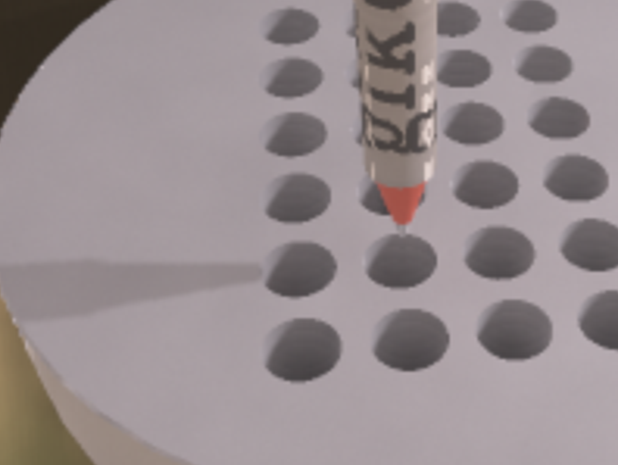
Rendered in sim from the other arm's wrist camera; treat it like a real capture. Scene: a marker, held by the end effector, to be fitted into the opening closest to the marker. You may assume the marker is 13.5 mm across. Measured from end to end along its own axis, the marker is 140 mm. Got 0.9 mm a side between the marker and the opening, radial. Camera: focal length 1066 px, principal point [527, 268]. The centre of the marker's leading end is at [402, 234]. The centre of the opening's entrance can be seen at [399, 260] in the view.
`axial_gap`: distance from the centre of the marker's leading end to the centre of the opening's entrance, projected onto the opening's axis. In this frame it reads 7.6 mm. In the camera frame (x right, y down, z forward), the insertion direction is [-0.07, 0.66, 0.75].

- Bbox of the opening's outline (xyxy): [362, 233, 437, 288]
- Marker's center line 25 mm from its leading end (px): [400, 140]
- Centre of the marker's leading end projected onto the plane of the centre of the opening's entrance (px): [403, 259]
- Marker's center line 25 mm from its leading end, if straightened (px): [400, 140]
